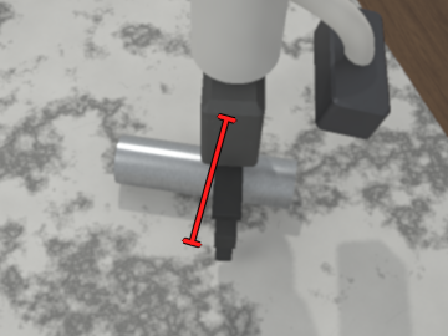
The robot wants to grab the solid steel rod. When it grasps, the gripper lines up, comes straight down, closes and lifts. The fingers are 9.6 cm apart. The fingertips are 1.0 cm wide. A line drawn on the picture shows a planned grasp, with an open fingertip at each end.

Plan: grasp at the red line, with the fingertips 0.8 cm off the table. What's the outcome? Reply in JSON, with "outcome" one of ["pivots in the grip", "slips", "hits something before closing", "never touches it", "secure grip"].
{"outcome": "secure grip"}
